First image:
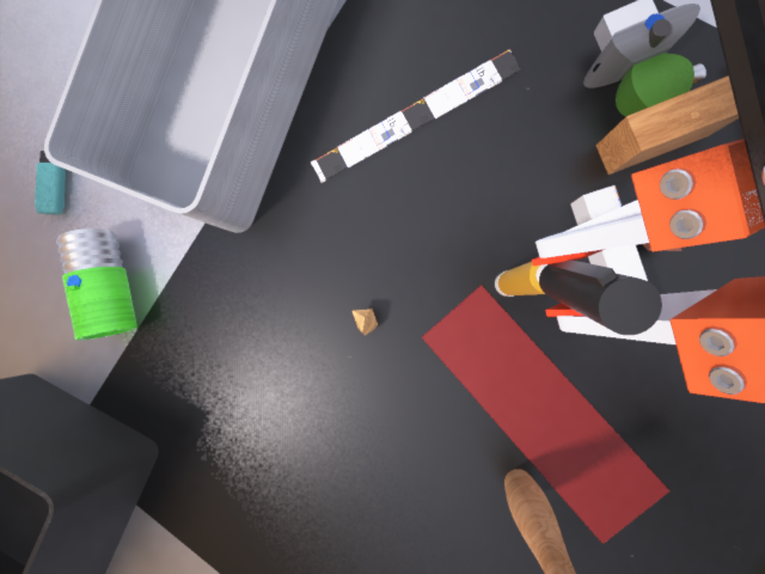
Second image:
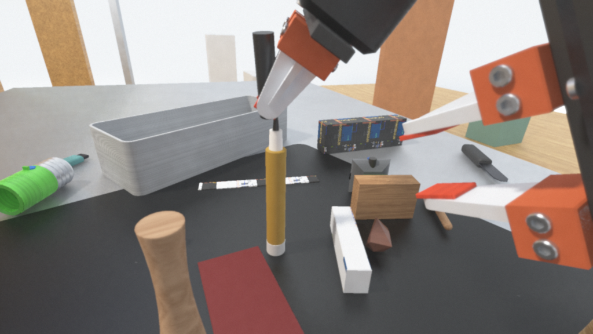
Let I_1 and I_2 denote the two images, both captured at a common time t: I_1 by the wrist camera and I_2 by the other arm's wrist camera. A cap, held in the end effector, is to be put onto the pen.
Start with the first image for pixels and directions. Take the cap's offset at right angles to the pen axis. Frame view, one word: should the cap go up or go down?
up

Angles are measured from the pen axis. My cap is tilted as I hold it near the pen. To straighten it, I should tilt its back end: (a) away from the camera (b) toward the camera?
a

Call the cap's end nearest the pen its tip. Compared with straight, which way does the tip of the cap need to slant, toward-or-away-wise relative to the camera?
Toward the camera

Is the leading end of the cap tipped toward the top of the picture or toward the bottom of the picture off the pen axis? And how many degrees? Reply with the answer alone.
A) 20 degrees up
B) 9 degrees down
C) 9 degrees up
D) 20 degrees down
C

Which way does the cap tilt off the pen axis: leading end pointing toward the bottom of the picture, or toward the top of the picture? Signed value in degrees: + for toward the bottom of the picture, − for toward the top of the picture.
-9

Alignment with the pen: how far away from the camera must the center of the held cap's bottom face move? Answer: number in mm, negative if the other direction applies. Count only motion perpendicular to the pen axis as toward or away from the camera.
4.0
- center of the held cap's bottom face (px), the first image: [558, 279]
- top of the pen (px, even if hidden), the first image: [568, 271]
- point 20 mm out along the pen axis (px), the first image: [591, 266]
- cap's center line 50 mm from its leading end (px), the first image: [629, 306]
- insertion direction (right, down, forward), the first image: [0.12, 0.03, 0.99]
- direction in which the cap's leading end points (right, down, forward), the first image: [0.12, -0.13, 0.98]
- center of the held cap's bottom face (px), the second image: [269, 116]
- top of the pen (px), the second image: [275, 117]
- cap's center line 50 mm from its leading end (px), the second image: [263, 32]
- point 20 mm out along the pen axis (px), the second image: [275, 86]
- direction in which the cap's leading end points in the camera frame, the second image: [0.02, 0.83, 0.55]
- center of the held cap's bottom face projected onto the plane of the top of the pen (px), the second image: [269, 117]
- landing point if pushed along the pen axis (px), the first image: [557, 279]

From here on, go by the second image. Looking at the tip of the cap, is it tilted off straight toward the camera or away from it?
Away
